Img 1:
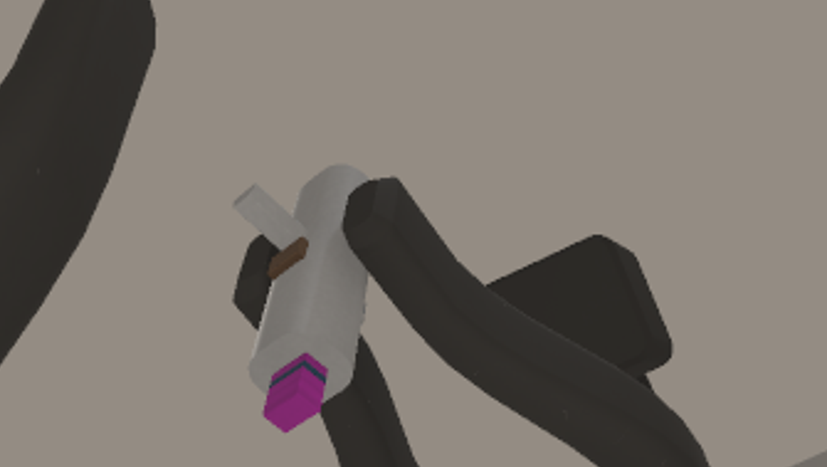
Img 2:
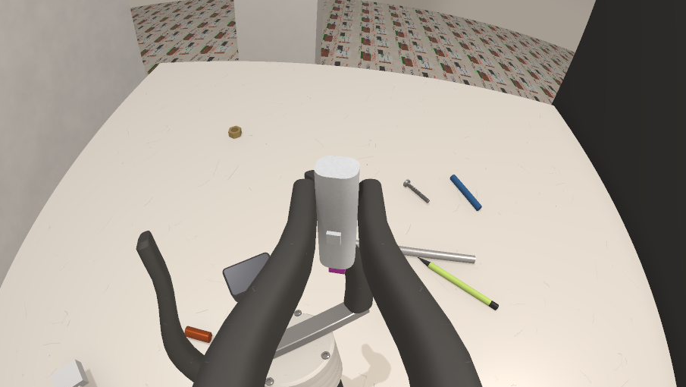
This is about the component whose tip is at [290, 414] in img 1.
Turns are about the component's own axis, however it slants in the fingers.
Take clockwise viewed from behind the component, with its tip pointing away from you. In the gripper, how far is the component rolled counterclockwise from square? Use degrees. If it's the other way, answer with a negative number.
-11
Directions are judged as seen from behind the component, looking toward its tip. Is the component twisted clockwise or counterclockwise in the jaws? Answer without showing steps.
Clockwise
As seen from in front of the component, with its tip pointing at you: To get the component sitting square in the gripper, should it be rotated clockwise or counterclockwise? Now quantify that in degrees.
Clockwise, 11°
